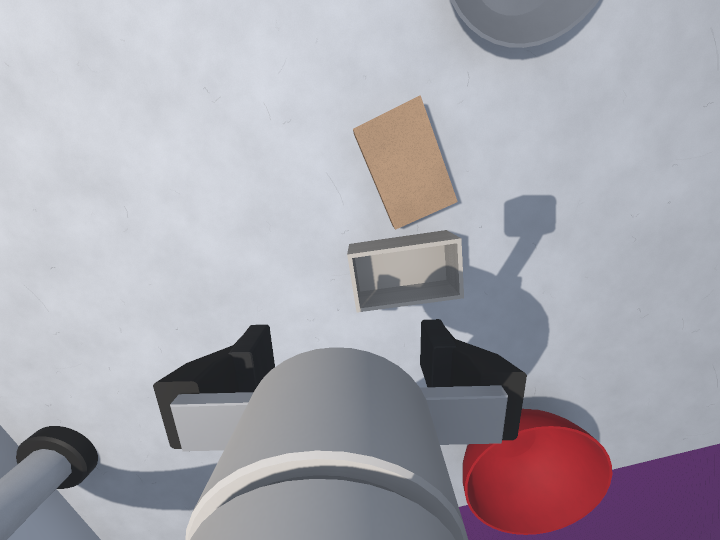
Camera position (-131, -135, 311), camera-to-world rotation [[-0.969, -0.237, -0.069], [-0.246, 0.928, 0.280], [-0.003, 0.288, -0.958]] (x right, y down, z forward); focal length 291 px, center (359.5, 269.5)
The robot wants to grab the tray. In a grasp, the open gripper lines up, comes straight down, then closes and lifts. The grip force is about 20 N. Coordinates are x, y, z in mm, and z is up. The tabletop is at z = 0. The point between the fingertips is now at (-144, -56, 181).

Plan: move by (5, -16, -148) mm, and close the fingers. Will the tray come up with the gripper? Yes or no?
No
